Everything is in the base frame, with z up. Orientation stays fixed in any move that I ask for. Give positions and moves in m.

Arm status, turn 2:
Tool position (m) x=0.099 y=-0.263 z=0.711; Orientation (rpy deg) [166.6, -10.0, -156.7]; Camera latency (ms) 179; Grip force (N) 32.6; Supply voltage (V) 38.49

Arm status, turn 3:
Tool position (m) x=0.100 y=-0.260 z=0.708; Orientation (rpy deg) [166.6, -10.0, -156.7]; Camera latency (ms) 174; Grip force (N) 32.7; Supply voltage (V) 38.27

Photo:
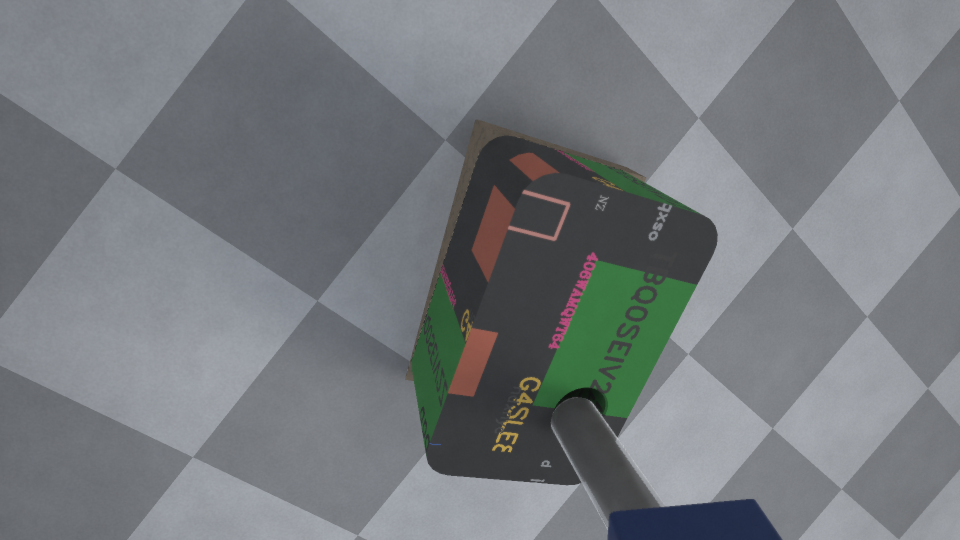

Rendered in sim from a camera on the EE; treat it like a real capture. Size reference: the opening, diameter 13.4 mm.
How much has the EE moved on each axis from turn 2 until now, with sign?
x=0.001 y=0.003 z=-0.003
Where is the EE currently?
x=0.100 y=-0.260 z=0.708
